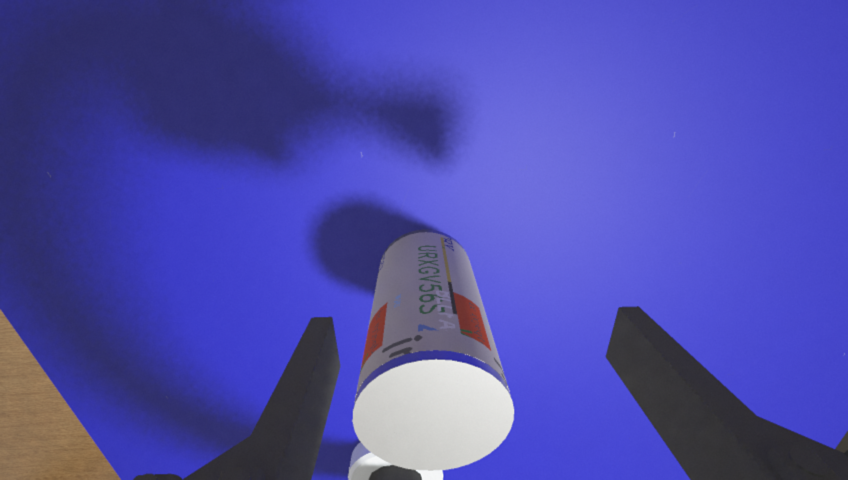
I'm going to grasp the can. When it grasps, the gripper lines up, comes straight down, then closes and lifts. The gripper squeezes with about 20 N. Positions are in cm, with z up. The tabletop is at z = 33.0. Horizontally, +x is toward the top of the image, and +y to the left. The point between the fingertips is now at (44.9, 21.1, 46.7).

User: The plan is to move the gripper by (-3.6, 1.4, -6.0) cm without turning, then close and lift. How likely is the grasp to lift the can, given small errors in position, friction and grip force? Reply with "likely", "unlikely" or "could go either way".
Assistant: likely

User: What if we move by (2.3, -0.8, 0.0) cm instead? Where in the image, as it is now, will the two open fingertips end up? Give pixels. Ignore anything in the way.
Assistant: (356, 277) and (658, 267)

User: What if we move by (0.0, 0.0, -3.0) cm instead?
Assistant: (352, 288) and (570, 281)
